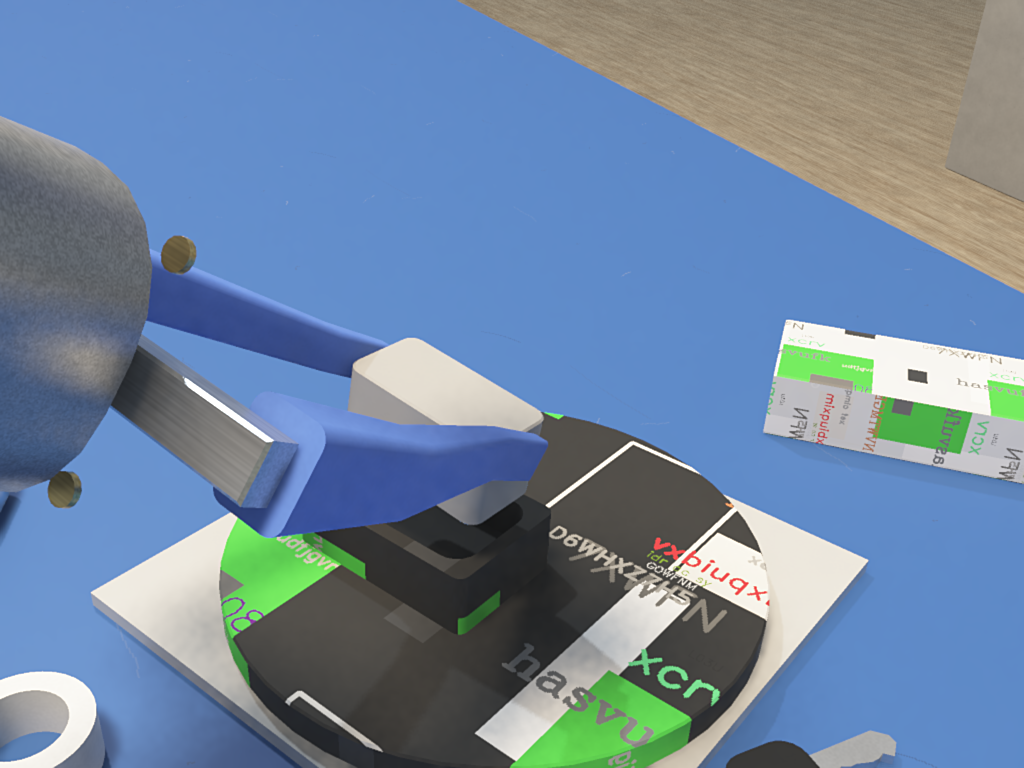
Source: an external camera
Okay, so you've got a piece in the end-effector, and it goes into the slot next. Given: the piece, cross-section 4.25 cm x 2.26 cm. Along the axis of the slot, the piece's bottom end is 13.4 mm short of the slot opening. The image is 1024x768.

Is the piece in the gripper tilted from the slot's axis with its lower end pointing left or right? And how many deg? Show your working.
Lower end at (434, 464)
20 mm back along its center line: (446, 395)
If it were straight, that would be at (434, 392)
The difference has a component of 12.1 px right
At about 4.38 px/mm, that's 12.1 / 4.38 = 2.8 mm
Its tail end leans asin(2.8 / 20) = 8° that way, so its lower end points left
=> 8° left
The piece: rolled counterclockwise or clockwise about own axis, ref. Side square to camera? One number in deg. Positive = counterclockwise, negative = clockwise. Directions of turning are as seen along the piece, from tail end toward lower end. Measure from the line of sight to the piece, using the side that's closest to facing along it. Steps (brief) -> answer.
Across its lower end, its midline runs from (371, 423) to (501, 508)
Square to the camera, that would run from (348, 449) to (519, 479)
So it's rolled about 35° clockwise
=> -35
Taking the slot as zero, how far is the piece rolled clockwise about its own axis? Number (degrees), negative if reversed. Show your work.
Across its lower end, its midline runs from (371, 423) to (501, 508)
Matched to the slot, that would run from (372, 423) to (500, 509)
So it's rolled about 1° counterclockwise
=> -1
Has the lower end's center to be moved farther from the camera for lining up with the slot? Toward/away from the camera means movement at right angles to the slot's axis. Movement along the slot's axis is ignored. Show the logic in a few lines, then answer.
Lower end at (434, 464), slot at (423, 497)
Gap along the axis ≈ 13.4 mm
Pushed straight in, it lands at (433, 509)
Its miss has a component of 11.9 px closer to the camera
Scale that way ≈ 2.46 px/mm
Offset = 11.9 / 2.46 = 4.8 mm
=> yes
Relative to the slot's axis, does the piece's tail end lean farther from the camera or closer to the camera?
closer
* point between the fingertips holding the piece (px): (450, 407)
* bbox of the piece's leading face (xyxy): [340, 408, 529, 528]
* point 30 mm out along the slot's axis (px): (423, 394)
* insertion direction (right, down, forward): [-0.04, 0.86, 0.51]
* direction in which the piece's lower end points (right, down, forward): [-0.18, 0.82, 0.54]
